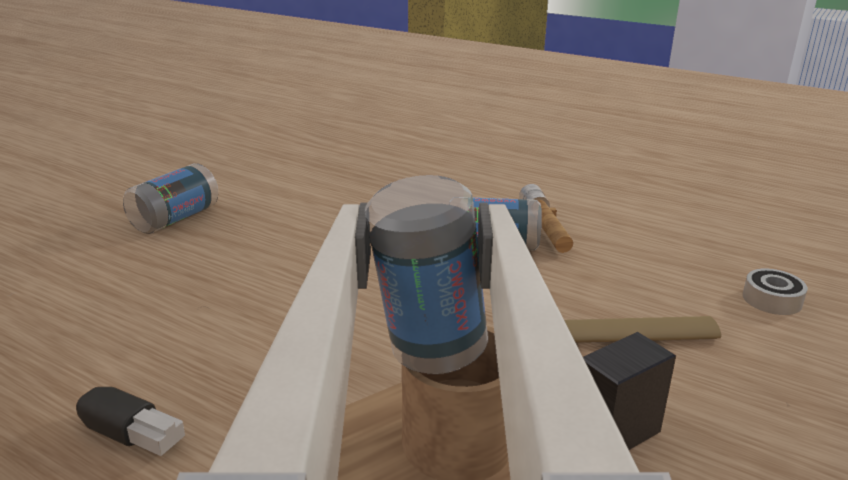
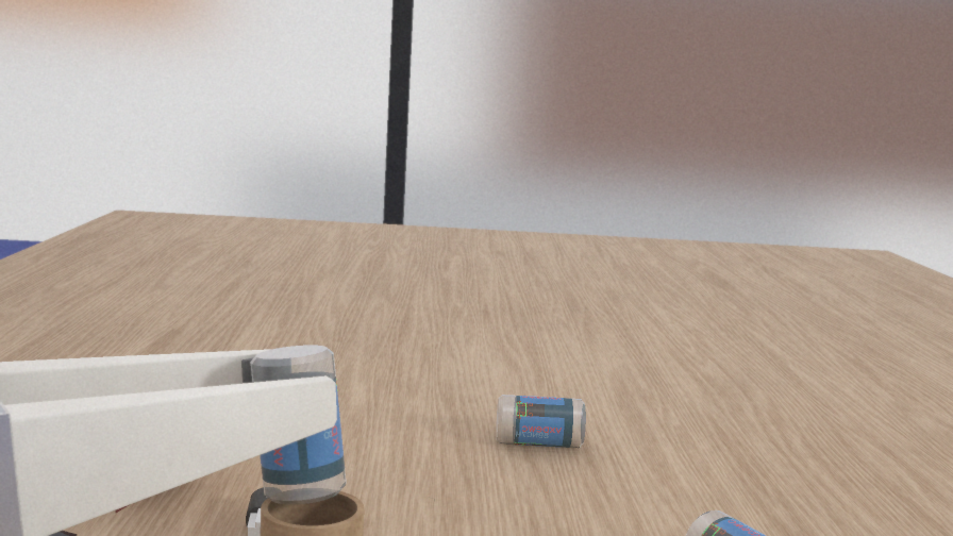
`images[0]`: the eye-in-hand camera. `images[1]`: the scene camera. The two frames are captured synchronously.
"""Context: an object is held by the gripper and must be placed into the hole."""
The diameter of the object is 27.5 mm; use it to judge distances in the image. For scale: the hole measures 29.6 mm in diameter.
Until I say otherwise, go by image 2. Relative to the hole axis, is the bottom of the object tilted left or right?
right

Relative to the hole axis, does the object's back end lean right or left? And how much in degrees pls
7° left

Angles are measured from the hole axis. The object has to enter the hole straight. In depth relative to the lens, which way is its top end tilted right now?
Away from the lens

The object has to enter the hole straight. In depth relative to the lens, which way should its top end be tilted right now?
Toward the lens

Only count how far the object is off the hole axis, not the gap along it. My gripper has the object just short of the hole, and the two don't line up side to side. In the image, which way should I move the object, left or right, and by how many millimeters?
Right, 2.5 mm

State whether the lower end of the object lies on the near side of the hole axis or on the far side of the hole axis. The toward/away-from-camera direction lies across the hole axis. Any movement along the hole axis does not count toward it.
far side

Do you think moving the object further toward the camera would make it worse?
No
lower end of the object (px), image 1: (440, 345)
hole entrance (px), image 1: (460, 354)
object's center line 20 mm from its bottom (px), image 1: (431, 288)
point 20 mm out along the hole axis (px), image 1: (463, 294)
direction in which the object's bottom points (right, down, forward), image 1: [0.13, 0.85, 0.52]
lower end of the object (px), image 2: (305, 493)
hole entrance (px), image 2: (312, 507)
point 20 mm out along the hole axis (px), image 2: (314, 450)
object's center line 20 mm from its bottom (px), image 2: (300, 435)
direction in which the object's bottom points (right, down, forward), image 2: [0.08, 0.99, 0.10]
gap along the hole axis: 2.7 mm
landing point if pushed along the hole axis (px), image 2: (305, 501)
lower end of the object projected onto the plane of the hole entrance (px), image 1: (440, 353)
